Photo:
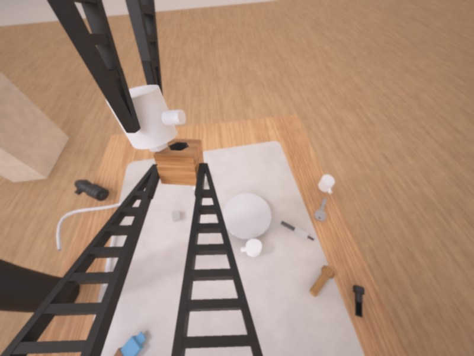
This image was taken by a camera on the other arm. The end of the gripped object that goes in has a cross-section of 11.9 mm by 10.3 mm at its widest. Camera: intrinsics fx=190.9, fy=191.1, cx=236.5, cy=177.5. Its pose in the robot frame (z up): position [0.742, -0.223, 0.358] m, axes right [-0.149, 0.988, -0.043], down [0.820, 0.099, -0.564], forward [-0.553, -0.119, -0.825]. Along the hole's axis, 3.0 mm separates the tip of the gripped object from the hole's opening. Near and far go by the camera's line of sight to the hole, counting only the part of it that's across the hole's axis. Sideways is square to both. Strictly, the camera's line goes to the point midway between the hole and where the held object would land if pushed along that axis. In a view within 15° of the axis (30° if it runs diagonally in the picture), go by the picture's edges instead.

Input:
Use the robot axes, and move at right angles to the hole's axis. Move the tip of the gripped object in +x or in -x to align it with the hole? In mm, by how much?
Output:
-x, 7.8 mm
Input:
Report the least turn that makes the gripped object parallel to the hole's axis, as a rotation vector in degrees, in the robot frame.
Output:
[-9, -5, -3]
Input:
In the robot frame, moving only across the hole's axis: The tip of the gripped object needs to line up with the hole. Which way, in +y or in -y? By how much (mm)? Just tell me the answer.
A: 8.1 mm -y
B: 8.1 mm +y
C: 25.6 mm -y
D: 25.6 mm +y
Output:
B
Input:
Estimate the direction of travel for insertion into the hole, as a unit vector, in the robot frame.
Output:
[0.33, 0.00, -0.94]
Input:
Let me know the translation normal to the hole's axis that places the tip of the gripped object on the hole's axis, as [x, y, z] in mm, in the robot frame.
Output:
[-7.8, 8.1, -2.7]
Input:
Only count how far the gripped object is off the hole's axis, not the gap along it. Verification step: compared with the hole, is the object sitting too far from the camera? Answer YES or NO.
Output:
NO
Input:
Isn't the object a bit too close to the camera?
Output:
Yes
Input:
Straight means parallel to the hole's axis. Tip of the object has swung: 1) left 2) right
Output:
2
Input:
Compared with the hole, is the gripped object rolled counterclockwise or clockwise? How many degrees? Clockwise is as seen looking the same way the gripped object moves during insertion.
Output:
clockwise, 10 deg
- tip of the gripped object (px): [159, 147]
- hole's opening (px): [178, 146]
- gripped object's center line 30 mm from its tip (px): [133, 95]
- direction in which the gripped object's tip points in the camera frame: [0.17, 0.76, 0.63]
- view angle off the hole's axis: 64 deg
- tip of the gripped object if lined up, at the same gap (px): [178, 141]
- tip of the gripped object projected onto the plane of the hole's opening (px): [160, 151]
